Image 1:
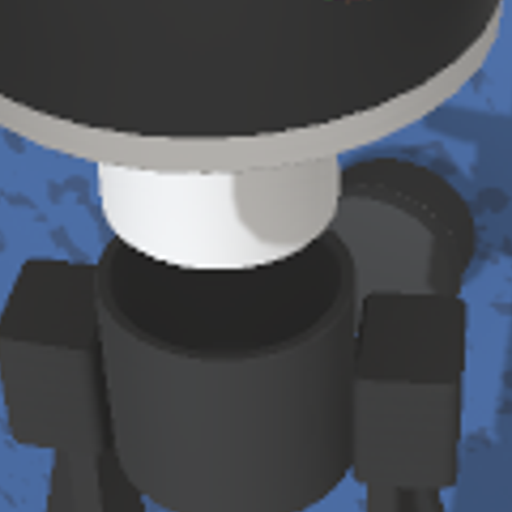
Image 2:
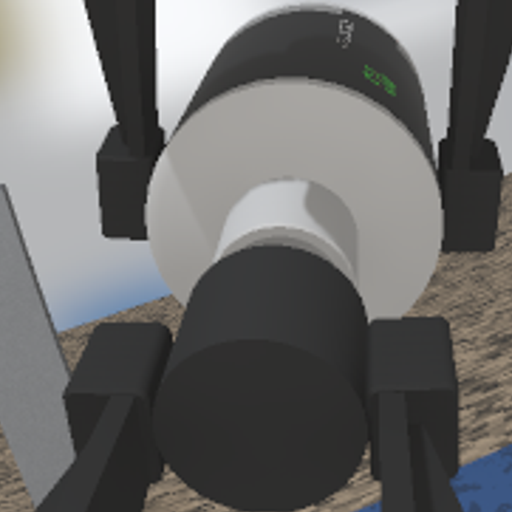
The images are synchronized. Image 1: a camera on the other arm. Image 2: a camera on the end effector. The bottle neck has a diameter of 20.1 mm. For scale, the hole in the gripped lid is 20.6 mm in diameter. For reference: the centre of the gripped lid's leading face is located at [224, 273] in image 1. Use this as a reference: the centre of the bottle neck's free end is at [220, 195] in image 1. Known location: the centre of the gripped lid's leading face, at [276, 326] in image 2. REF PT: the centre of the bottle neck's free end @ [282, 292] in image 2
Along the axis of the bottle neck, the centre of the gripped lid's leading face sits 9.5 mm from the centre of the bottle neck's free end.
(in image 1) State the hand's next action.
It's lined up and straight, so guide it straight on.
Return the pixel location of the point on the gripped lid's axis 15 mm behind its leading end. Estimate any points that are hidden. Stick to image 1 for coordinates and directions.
[232, 383]
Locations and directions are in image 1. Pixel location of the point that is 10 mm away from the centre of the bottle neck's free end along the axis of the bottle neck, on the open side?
[225, 277]
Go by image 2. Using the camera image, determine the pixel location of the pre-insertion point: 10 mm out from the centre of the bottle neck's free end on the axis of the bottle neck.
[276, 328]
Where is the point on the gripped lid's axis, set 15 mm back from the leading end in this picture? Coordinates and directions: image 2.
[265, 390]
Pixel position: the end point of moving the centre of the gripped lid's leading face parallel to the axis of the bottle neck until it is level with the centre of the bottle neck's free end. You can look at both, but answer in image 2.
[282, 292]
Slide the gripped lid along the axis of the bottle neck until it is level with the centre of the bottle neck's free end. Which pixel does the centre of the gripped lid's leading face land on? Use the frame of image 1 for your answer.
[220, 195]
